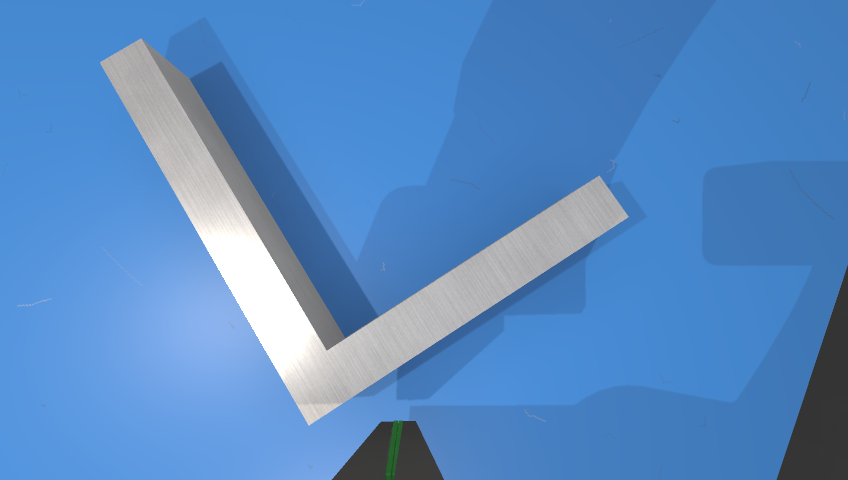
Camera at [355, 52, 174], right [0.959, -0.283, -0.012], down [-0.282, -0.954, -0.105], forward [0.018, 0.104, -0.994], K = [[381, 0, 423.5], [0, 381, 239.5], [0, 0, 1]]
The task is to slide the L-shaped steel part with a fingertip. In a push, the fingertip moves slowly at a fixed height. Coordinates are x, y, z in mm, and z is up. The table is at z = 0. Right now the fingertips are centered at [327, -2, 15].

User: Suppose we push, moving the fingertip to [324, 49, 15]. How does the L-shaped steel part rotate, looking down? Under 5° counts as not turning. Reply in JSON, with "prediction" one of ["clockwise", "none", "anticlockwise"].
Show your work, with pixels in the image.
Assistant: The push goes from [398, 431] to [358, 307].
In the image, it goes mostly up.
The center of mass is at [338, 250].
The push's line passes through the center of mass.
Pushing up, through the center of mass, slides it with almost no turn.
Answer: {"prediction": "none"}

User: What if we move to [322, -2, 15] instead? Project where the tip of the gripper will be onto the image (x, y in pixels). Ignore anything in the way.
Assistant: [386, 435]

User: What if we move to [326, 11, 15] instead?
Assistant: [387, 399]
